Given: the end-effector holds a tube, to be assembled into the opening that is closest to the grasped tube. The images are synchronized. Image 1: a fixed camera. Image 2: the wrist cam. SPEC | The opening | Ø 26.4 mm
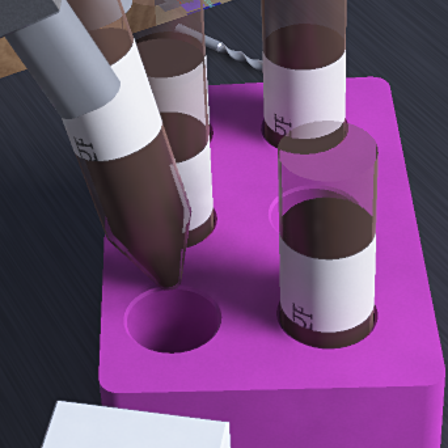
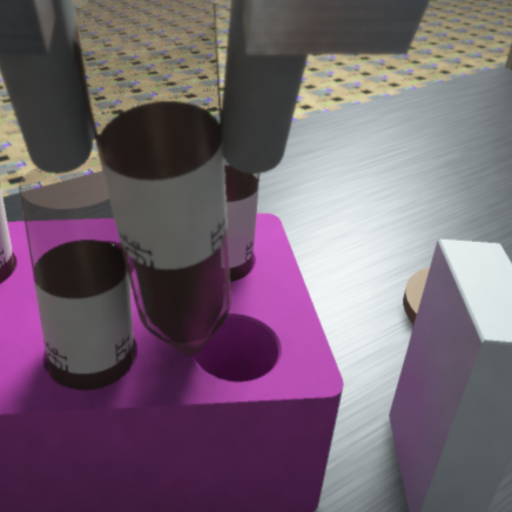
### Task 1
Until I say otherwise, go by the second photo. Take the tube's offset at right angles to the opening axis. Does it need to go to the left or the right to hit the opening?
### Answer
right
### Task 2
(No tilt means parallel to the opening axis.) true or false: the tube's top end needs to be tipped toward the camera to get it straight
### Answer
false
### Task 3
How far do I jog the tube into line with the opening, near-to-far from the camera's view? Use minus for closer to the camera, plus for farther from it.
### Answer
+2 mm
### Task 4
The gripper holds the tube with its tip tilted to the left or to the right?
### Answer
The tip is tilted to the right.
